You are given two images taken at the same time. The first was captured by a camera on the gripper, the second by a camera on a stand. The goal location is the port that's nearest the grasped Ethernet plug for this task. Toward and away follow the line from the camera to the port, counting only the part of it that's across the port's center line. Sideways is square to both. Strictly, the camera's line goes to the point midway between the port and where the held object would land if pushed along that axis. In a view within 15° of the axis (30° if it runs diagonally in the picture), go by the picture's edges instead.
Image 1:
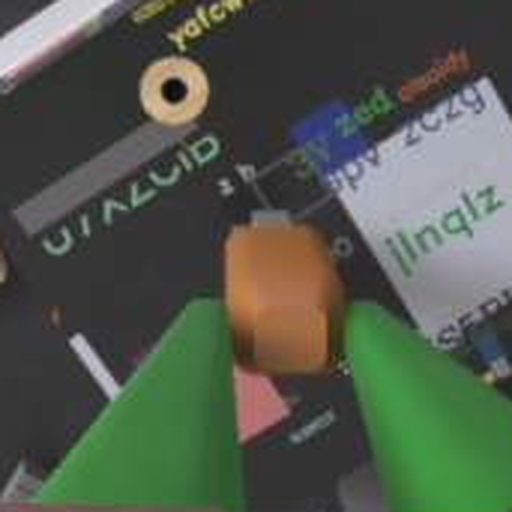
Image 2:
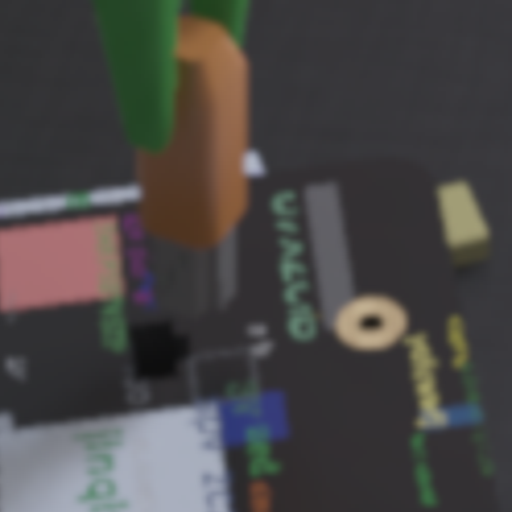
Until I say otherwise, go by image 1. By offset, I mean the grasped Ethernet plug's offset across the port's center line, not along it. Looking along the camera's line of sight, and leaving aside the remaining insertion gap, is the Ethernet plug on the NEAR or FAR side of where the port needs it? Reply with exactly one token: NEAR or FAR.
NEAR
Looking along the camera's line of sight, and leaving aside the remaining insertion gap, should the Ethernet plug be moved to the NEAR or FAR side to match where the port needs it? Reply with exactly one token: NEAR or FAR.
FAR
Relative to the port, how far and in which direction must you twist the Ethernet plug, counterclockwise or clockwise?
Twist it 31° counterclockwise.
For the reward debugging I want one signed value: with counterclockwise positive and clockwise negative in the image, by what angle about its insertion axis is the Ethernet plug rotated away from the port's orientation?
-31°
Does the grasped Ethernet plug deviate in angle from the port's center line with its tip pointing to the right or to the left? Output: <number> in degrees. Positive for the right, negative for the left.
3
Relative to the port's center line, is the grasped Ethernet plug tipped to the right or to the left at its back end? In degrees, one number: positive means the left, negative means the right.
3
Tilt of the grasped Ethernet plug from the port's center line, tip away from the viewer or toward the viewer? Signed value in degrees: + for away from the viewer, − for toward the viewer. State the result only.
5
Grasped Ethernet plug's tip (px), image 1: x=270, y=246
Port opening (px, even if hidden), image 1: x=287, y=263
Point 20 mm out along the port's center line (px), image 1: x=306, y=305
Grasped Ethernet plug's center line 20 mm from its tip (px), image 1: x=277, y=280
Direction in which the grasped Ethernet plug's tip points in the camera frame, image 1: [0.06, -0.26, 0.96]
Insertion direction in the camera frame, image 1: [-0.02, -0.33, 0.95]
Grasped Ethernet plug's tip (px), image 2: x=194, y=291
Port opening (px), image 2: x=152, y=351
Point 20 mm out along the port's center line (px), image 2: x=135, y=256
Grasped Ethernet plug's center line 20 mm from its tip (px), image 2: x=192, y=188
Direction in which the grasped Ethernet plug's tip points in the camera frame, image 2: [-0.06, 0.66, 0.75]
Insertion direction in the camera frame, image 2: [0.04, 0.62, 0.78]
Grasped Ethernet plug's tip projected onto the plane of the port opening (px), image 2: x=203, y=343
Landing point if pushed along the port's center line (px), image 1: x=260, y=225
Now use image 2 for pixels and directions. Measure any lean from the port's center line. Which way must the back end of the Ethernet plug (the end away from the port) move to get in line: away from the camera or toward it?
Toward it
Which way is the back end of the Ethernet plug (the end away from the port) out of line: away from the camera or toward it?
Away from the camera
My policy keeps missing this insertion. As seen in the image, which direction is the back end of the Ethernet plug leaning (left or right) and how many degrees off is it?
Right, 6 degrees
